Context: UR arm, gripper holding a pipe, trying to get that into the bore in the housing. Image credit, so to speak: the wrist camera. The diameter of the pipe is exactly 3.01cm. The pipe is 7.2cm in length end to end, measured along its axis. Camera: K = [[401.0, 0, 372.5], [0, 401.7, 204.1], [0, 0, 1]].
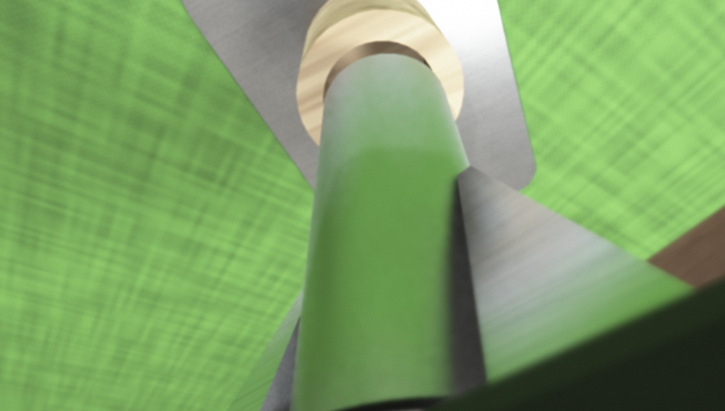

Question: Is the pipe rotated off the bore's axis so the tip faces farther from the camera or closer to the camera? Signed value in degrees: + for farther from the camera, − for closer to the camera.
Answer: -5
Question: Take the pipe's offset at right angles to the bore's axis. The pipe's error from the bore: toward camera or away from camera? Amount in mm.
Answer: Toward camera, 1.6 mm.
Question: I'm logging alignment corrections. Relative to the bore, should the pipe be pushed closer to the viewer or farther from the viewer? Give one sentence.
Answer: It should be pushed farther from the viewer.
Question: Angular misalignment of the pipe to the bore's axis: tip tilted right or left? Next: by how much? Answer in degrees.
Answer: right, 3°
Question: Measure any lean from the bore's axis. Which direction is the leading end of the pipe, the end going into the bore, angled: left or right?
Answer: right
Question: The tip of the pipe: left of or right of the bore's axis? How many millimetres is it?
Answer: right, 0.5 mm
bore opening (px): (380, 99)
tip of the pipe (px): (385, 114)
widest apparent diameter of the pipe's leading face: 125 px
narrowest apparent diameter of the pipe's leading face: 108 px
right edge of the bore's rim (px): (437, 87)
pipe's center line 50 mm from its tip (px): (402, 288)
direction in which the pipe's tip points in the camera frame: [-0.03, -0.70, 0.72]
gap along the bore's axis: 12.0 mm
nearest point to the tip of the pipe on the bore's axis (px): (384, 120)
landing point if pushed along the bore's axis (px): (381, 93)
